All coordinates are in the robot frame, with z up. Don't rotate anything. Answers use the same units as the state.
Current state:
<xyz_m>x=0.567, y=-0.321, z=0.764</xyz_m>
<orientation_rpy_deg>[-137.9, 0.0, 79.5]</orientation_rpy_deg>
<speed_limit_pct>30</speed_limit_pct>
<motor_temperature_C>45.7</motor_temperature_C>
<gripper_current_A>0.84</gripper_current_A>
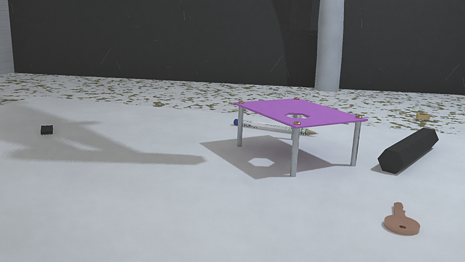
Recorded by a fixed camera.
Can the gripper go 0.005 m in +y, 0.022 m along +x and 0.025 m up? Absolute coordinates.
x=0.589, y=-0.316, z=0.789
